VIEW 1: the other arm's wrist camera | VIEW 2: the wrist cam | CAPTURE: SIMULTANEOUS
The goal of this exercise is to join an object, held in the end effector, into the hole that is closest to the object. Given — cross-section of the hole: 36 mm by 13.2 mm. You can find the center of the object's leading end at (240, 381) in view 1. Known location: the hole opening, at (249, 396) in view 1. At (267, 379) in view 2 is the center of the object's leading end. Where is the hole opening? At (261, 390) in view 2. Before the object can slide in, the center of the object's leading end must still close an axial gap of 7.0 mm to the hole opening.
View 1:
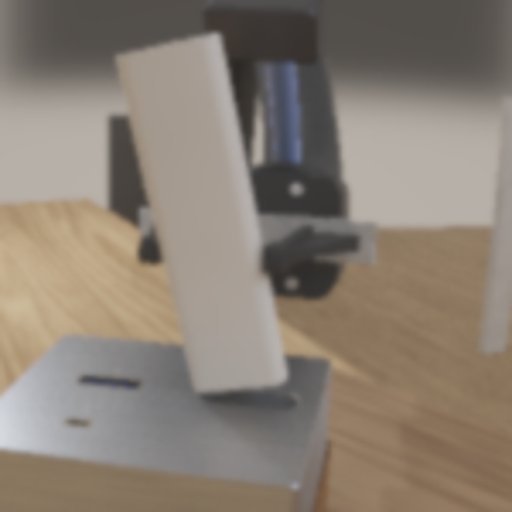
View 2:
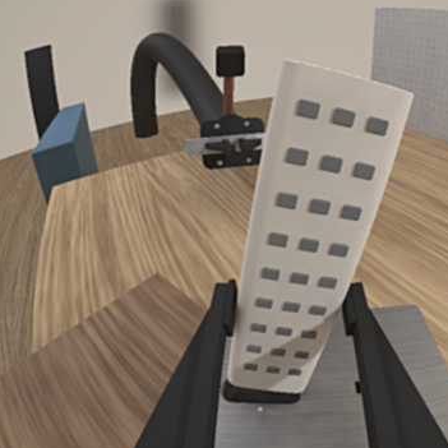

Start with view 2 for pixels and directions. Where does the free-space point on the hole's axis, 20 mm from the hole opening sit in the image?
(257, 366)
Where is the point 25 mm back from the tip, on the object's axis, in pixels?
(276, 346)
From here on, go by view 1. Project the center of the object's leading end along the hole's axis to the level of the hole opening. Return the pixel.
(240, 398)
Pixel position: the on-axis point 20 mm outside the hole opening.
(249, 348)
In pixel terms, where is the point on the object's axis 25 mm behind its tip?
(226, 319)
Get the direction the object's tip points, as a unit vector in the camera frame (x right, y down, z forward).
[0.20, 0.90, 0.40]
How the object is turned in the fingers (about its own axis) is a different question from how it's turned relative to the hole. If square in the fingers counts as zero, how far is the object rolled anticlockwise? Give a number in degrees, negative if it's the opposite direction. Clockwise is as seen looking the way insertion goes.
1
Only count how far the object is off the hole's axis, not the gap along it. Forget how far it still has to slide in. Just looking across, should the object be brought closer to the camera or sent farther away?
farther away
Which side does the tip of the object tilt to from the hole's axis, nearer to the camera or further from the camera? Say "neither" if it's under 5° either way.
neither
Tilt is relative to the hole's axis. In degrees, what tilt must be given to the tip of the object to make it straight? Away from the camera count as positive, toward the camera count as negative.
+2°
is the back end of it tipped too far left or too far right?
left
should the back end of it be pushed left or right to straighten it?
right
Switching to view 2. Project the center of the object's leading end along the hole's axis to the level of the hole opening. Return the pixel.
(267, 387)
